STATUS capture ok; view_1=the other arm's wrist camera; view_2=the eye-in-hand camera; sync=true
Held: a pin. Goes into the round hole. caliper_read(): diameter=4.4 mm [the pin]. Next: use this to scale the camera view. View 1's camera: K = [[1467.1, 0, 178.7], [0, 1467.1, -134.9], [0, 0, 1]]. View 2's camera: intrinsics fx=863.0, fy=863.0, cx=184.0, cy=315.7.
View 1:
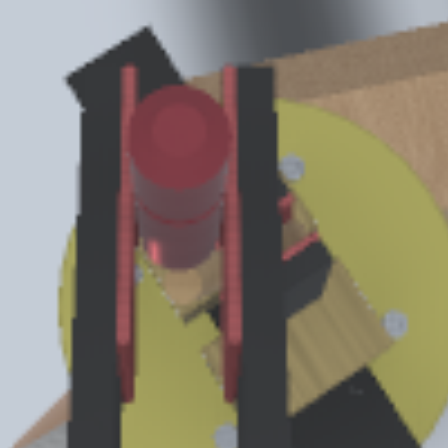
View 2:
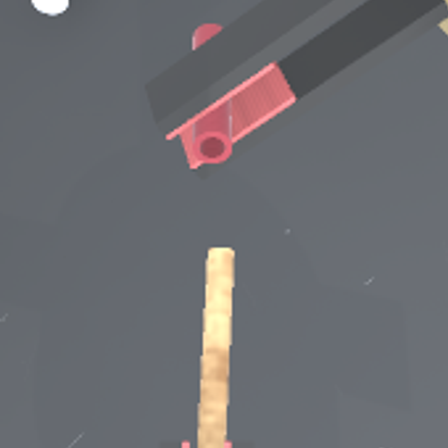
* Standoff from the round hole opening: 28.3 mm
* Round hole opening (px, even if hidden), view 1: (179, 230)
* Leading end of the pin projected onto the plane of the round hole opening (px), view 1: (183, 241)
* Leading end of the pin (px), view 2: (221, 252)
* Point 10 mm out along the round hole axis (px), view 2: (213, 182)
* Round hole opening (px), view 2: (212, 147)
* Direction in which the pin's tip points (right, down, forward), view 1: [-0.29, -0.15, -0.95]

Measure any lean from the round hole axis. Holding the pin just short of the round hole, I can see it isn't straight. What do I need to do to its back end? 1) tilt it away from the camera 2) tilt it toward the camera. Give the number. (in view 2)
2

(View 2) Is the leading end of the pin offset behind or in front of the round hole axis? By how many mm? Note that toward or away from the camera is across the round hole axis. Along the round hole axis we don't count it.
In front, 0.2 mm
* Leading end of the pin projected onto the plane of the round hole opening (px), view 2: (218, 146)
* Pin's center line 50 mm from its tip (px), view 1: (281, 241)
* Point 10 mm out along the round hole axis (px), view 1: (179, 247)

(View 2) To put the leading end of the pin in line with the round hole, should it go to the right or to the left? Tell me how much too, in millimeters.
Left, 1.1 mm

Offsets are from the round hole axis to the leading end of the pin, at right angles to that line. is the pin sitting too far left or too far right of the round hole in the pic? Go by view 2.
too far right

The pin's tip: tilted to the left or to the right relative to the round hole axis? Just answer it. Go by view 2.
Right

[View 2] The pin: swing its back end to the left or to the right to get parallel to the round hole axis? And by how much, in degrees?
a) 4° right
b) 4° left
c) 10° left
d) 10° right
a
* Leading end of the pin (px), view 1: (182, 284)

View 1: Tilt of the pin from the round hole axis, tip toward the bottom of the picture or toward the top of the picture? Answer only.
Down

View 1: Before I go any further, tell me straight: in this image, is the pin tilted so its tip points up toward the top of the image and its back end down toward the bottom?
No

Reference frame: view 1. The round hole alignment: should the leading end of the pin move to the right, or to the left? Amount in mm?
Left, 0.4 mm
